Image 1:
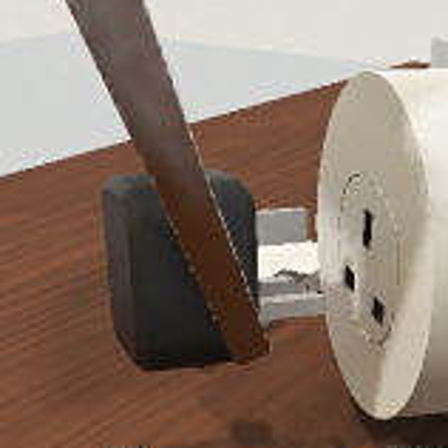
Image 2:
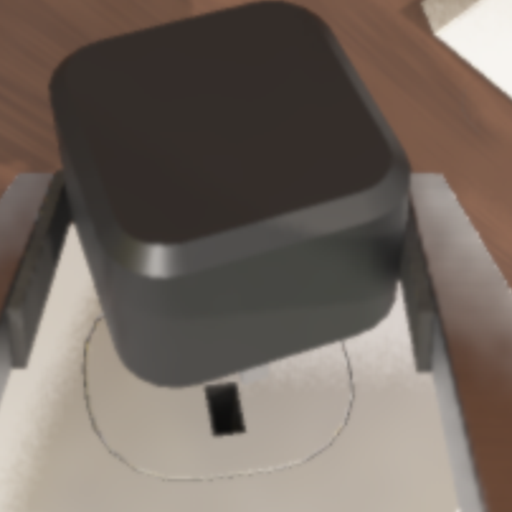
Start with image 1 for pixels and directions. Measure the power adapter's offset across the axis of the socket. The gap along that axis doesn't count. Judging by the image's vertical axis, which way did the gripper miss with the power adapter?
Up
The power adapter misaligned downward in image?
No
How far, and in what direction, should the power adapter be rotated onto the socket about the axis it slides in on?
10 degrees clockwise
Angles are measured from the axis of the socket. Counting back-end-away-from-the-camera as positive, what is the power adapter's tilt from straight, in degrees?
-3 degrees
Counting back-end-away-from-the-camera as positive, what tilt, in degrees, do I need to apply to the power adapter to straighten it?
3 degrees
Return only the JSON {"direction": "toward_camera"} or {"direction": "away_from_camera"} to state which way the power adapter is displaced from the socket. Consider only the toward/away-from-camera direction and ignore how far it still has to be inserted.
{"direction": "away_from_camera"}
